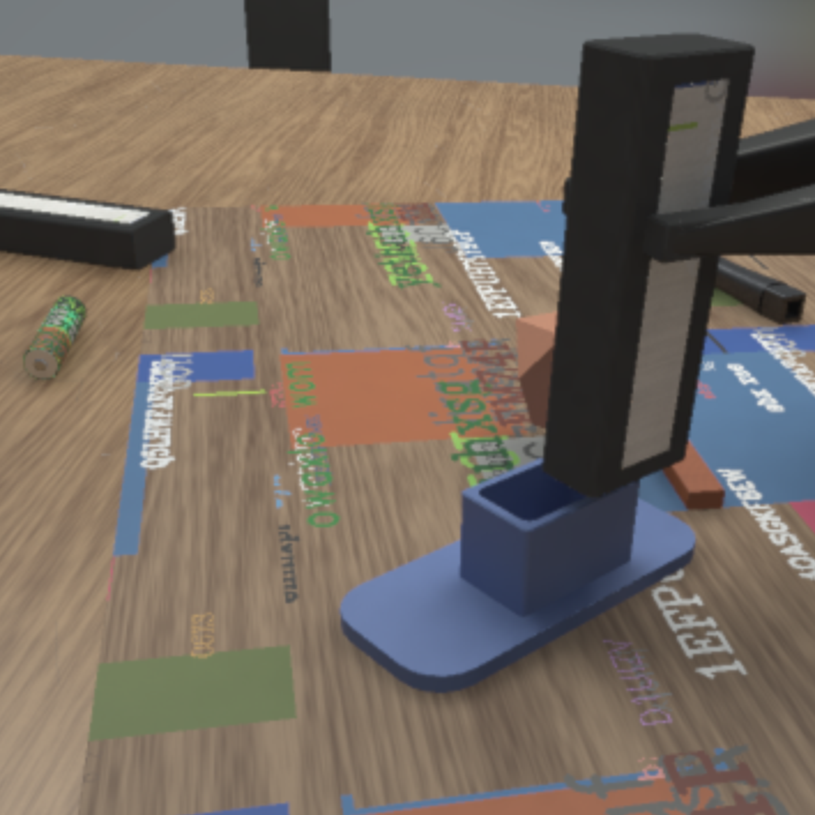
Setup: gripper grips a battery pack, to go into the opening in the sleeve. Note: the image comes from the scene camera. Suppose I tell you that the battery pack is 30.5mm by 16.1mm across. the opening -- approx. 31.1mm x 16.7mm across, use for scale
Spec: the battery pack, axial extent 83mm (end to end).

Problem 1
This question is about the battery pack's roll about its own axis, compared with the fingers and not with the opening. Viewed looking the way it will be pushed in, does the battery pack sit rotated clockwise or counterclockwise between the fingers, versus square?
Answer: counterclockwise
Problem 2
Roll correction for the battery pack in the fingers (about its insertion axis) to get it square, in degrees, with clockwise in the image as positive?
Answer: 12°
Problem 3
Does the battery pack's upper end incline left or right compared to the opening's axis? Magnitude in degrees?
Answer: 1 degree right
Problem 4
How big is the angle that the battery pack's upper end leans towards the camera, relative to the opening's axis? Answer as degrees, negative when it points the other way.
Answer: 0
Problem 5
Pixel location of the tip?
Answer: (614, 464)
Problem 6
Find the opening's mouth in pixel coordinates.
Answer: (552, 484)
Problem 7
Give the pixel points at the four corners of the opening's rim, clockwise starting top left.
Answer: (473, 491), (574, 449), (629, 477), (528, 523)
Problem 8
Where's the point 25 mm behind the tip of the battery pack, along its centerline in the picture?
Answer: (629, 355)
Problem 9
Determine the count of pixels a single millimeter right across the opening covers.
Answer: 4.6
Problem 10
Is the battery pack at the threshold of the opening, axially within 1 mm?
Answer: No
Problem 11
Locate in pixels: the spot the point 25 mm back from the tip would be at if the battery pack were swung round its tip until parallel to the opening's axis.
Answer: (626, 355)
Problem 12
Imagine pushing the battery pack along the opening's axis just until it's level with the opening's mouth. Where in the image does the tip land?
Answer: (611, 488)
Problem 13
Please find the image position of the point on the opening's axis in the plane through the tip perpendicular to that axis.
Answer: (554, 460)
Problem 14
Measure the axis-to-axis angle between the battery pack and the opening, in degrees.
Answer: 1
